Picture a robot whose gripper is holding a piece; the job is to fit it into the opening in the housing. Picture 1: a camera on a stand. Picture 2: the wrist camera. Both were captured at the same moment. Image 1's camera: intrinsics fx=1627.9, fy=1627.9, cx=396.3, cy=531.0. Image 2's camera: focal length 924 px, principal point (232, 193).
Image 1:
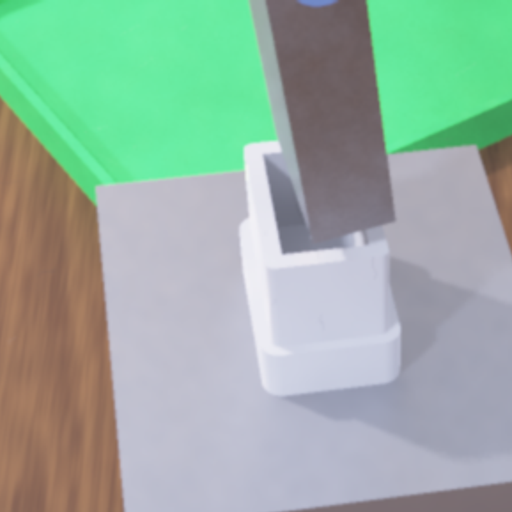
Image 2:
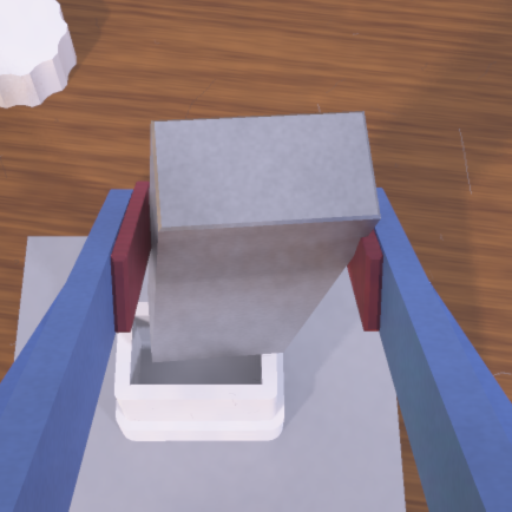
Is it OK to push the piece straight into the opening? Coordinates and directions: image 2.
No. Swing the piece's top 5.2 degrees left and 7.2 degrees to the far side, pivoting on its leading end. Twist it 5.6 degrees clockwise, as seen from its top. Move the piece 4 mm left and 3 mm to the near side. Then push it straight in.
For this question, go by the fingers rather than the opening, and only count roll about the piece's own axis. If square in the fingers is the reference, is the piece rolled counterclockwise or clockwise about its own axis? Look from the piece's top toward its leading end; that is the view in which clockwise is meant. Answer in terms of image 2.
counterclockwise
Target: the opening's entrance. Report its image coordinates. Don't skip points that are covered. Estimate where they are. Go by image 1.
(314, 198)
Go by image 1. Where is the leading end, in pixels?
(334, 178)
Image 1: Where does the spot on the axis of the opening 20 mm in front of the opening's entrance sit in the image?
(309, 99)
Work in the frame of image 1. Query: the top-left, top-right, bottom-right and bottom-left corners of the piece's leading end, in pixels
(276, 136), (355, 115), (396, 223), (313, 245)
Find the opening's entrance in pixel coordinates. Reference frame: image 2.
(196, 349)
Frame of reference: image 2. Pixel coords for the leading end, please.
(215, 323)
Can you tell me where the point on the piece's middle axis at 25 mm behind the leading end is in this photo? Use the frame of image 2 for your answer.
(225, 290)
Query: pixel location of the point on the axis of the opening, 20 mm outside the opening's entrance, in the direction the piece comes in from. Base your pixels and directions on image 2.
(190, 315)
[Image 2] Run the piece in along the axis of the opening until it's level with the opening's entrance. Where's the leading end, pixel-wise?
(216, 334)
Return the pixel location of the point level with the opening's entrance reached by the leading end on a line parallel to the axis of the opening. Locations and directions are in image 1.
(335, 211)
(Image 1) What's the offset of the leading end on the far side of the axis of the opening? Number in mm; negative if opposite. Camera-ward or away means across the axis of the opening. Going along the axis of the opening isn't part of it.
-4
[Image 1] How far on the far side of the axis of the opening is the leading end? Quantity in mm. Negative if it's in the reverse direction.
-4
